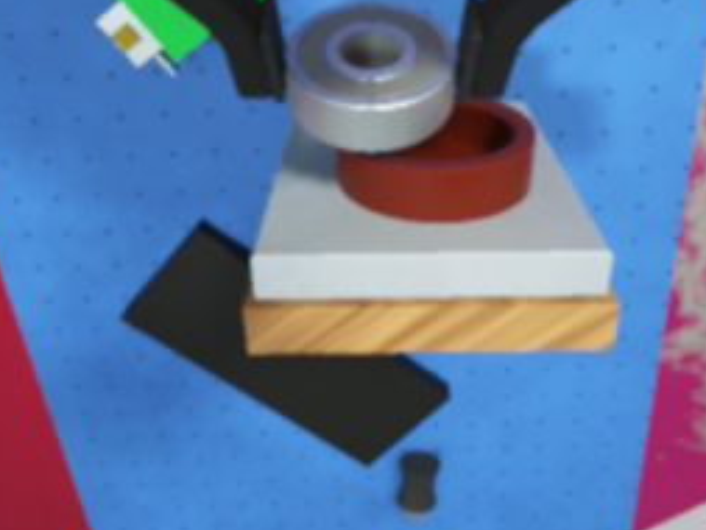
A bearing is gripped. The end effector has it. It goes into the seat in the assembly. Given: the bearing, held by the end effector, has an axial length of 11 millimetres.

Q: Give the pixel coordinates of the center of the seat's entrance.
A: (434, 124)

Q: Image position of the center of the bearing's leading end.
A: (371, 92)

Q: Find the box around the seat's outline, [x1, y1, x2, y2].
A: [356, 97, 513, 158]

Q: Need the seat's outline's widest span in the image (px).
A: 157

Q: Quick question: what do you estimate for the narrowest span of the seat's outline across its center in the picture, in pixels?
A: 61

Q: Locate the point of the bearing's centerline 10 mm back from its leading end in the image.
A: (371, 54)

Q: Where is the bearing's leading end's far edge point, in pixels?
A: (374, 42)

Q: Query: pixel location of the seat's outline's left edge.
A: (356, 124)

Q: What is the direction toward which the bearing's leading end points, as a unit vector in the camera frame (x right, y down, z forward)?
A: [0.00, 0.69, 0.72]

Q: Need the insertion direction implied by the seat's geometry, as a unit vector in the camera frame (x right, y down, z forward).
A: [0.02, 0.91, 0.42]

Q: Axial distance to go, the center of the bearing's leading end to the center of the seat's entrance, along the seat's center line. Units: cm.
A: 1.1 cm

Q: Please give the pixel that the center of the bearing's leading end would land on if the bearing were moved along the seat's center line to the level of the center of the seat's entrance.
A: (371, 138)

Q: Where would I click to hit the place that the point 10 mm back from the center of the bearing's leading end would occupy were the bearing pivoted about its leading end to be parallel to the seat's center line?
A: (370, 46)

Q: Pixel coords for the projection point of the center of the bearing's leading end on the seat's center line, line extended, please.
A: (435, 80)

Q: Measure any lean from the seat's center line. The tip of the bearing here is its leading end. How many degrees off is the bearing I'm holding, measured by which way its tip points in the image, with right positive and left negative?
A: -1.9°

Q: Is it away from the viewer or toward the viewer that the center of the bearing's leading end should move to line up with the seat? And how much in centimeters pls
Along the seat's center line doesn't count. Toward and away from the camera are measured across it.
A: 0.8 cm away

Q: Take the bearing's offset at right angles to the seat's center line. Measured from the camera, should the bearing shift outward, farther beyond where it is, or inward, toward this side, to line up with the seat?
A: Outward

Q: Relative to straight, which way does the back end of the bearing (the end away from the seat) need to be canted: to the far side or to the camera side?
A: Far side

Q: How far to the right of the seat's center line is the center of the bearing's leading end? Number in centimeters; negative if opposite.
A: -1.4

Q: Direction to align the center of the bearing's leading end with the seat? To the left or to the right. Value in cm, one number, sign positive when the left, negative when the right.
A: -1.4
